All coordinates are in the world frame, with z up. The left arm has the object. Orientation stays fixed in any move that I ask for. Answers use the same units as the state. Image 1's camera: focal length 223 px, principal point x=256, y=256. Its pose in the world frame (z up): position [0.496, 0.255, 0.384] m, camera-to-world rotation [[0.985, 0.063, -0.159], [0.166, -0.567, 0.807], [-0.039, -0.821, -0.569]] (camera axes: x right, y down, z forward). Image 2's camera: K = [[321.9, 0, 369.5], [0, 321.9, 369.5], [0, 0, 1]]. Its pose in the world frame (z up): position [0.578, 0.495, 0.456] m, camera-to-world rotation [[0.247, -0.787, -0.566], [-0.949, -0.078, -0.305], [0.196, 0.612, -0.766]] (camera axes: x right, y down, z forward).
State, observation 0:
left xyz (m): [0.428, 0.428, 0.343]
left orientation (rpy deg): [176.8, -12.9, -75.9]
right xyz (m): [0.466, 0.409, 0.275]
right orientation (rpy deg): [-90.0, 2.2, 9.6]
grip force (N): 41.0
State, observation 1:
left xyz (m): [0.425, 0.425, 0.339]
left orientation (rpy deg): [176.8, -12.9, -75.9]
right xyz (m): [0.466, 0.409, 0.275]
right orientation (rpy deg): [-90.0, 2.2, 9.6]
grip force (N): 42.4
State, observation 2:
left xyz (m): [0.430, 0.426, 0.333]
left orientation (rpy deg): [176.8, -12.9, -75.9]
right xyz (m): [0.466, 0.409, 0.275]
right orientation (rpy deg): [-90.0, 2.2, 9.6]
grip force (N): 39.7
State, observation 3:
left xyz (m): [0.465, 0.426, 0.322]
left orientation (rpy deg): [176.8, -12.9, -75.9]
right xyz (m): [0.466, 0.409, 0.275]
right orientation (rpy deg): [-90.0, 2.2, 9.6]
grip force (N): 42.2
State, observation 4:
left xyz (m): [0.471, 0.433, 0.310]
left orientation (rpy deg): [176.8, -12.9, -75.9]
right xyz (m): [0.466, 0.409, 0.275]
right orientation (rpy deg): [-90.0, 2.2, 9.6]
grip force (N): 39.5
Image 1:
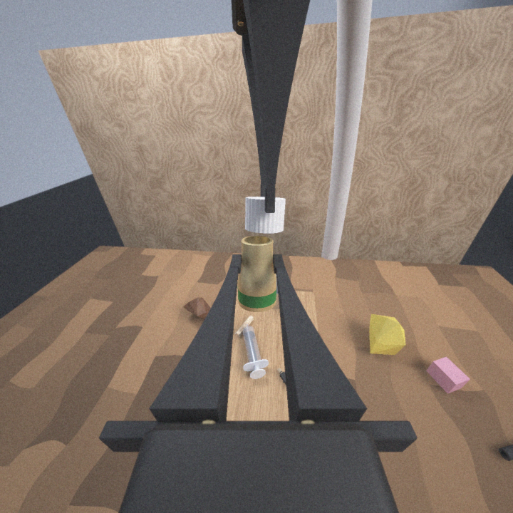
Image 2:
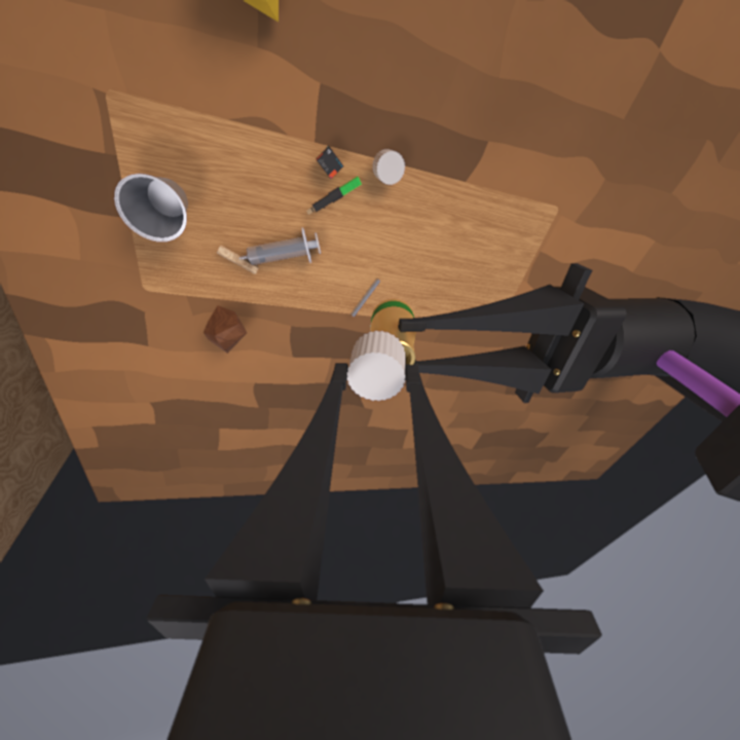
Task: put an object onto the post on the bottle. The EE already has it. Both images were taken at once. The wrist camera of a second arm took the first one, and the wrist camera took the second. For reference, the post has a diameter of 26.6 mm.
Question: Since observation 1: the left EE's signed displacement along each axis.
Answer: [0.046, 0.008, -0.029]

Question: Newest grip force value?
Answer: 39.5 N

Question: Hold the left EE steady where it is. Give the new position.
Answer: [0.471, 0.433, 0.310]
